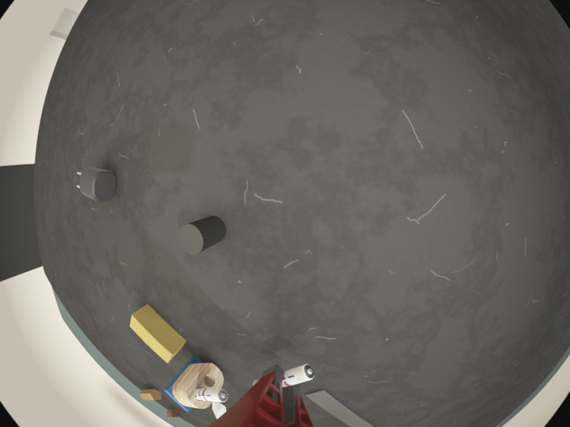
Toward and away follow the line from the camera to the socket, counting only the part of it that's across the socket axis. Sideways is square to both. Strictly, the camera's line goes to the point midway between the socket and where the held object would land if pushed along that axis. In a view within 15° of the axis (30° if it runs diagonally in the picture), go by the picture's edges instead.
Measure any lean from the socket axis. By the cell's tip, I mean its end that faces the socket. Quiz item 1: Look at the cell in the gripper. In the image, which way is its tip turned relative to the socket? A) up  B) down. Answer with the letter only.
B
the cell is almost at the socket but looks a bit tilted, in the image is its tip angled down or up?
its tip is angled down.
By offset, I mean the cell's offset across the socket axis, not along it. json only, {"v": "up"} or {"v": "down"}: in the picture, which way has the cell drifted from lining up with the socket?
{"v": "down"}
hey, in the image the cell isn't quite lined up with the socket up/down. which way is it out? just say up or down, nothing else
down
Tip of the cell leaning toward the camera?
No
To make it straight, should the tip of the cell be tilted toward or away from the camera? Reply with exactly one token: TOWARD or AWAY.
TOWARD
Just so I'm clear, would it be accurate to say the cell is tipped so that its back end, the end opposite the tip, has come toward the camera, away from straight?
Yes
